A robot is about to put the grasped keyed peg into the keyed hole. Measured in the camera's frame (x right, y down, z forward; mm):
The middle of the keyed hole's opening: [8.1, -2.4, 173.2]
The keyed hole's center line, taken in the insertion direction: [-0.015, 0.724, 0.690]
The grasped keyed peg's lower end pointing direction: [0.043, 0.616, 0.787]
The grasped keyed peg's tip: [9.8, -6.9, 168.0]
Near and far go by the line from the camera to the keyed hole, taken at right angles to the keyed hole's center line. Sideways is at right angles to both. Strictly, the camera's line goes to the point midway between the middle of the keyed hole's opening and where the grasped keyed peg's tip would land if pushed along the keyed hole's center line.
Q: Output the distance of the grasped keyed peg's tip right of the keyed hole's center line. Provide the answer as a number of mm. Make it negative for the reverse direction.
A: 1.7
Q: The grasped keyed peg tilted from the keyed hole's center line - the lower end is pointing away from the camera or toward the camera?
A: Away
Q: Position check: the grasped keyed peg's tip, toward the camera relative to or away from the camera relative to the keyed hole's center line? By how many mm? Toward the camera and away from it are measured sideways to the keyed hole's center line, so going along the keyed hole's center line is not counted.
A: Toward, 0.5 mm
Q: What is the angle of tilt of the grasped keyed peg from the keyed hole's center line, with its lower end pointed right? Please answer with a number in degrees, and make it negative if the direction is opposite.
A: 3
